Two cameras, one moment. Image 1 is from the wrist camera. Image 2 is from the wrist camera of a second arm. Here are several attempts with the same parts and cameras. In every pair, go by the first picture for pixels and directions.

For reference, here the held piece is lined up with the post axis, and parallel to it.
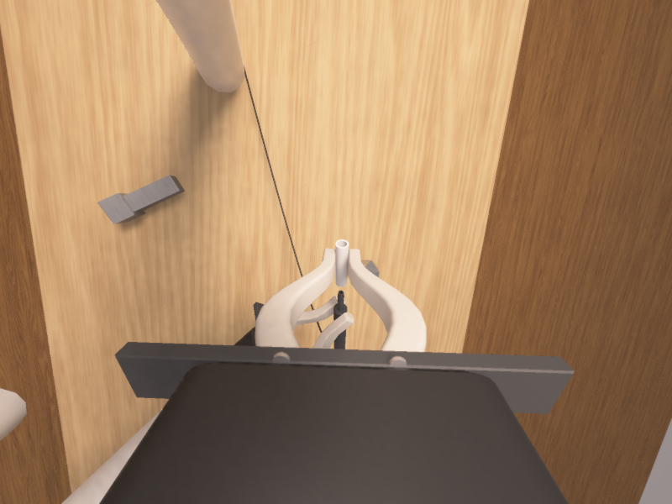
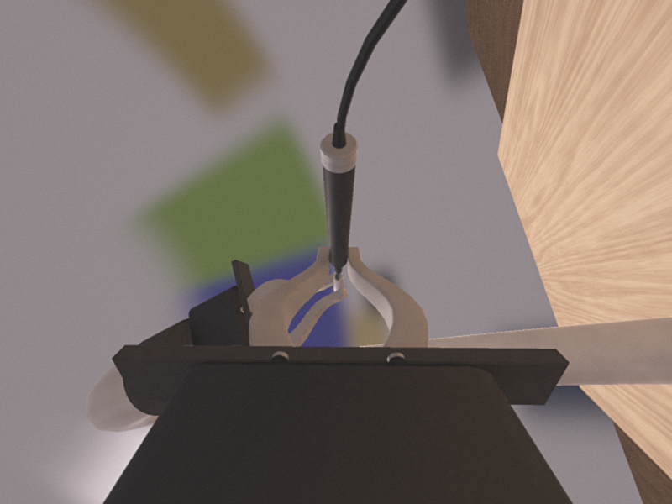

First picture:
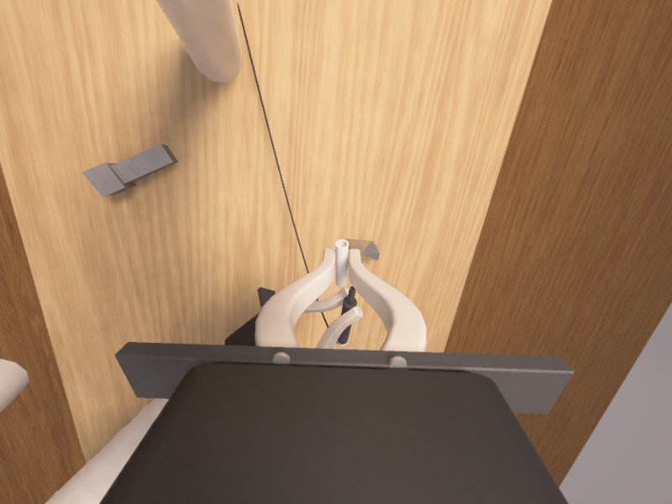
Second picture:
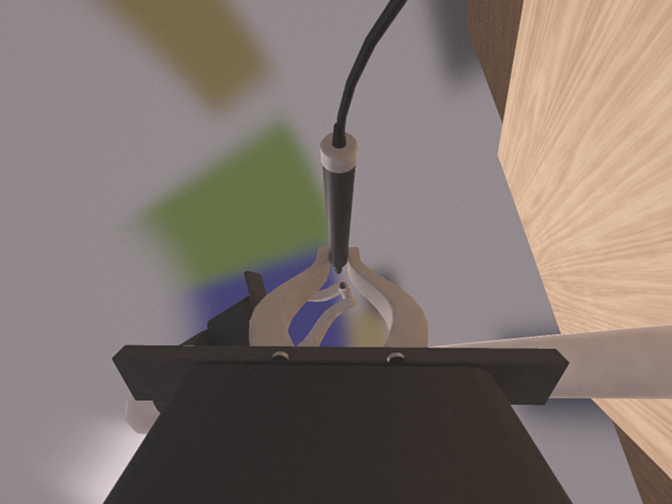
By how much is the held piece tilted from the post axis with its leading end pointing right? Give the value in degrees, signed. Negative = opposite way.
4

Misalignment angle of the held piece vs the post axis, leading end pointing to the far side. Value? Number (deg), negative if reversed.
-7
